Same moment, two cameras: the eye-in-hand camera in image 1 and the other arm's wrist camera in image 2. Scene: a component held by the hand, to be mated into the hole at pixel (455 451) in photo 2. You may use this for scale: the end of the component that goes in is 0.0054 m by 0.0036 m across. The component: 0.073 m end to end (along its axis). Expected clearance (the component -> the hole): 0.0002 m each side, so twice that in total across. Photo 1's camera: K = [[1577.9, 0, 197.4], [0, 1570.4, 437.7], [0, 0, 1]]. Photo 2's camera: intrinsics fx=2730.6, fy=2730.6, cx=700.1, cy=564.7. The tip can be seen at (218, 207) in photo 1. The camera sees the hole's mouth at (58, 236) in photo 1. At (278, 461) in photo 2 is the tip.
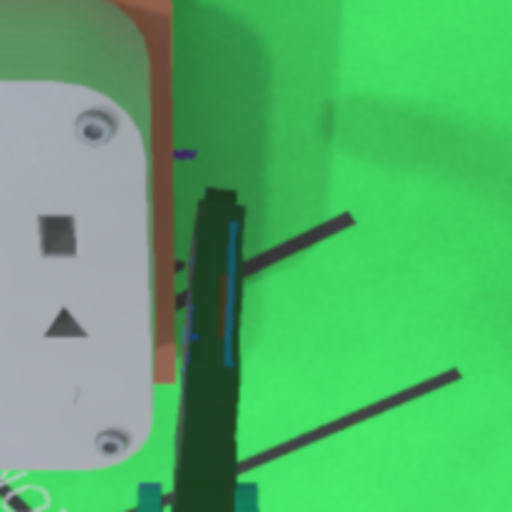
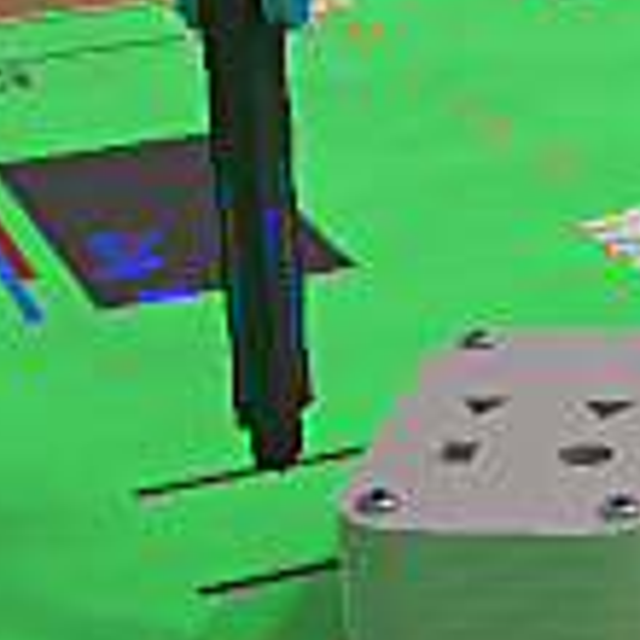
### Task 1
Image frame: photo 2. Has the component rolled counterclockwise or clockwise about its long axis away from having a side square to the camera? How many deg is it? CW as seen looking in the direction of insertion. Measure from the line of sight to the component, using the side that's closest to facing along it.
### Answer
Unclear from this view: somewhere between 49 degrees clockwise and 5 degrees counterclockwise. A closer look or another angle would help.
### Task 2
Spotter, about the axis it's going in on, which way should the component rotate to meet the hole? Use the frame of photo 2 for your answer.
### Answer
Counterclockwise
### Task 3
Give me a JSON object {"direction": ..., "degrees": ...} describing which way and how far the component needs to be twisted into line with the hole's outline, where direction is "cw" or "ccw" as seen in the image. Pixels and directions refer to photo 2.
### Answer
{"direction": "ccw", "degrees": 7}
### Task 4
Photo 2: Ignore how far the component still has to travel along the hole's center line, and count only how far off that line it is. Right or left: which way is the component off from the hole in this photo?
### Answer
It's off to the left.
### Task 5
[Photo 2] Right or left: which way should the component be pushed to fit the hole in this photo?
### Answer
It should be pushed to the right.
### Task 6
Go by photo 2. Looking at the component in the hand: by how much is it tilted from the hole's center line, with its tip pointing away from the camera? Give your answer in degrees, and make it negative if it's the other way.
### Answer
3
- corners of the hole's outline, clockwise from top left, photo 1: (39, 216), (74, 216), (77, 256), (43, 256)
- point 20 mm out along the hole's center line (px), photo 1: (46, 349)
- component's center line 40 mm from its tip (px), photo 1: (205, 441)
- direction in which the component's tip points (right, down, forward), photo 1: [0.04, -0.67, 0.74]
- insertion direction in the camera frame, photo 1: [0.00, -0.70, 0.72]
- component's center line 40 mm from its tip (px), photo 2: (248, 100)
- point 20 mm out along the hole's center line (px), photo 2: (441, 275)
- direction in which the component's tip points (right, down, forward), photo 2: [0.00, 0.89, 0.46]
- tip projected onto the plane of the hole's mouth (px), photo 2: (278, 464)
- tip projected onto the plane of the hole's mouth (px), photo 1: (218, 205)
